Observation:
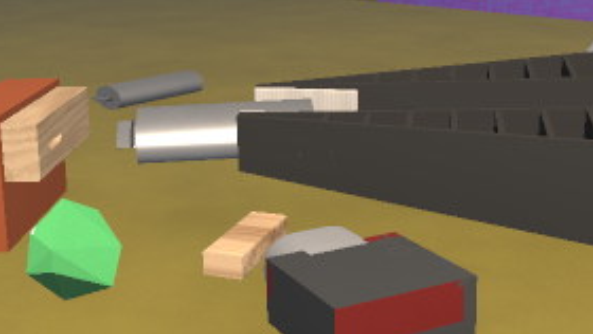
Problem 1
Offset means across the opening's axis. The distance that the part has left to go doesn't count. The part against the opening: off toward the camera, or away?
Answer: away

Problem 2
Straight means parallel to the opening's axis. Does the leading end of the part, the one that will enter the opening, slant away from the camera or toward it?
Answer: toward

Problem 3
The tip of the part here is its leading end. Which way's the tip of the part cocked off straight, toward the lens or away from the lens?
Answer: Toward

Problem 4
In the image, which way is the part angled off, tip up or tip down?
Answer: Tip down

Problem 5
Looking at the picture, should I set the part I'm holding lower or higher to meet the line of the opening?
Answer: lower

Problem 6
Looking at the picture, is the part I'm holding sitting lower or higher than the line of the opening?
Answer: higher
